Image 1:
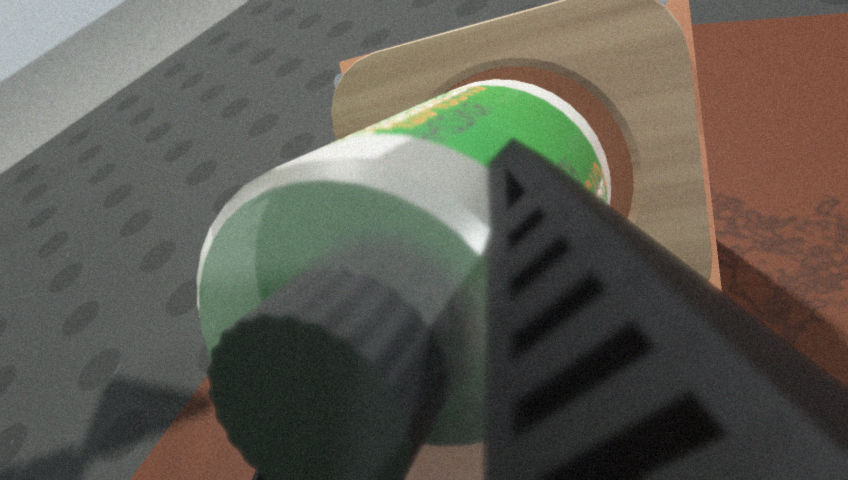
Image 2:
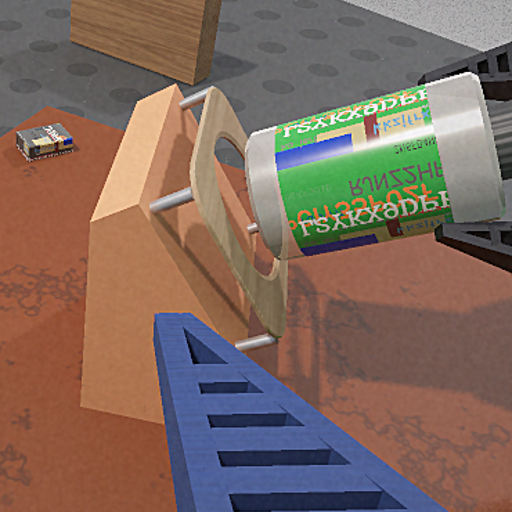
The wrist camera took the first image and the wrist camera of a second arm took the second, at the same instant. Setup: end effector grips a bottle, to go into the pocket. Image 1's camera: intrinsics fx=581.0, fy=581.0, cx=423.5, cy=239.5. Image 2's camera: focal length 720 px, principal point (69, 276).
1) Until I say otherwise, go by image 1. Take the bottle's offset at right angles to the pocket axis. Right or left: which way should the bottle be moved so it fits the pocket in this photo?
right
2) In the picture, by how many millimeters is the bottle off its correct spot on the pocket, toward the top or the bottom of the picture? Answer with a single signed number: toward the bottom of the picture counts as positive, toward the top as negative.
-1.0 mm
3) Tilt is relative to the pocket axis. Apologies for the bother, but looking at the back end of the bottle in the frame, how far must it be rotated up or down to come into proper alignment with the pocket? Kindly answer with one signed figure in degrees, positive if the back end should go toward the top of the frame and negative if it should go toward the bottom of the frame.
+6°
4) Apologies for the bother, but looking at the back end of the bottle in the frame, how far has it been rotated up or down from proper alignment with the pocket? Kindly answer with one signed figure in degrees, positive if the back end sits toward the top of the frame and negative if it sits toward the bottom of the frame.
-6°
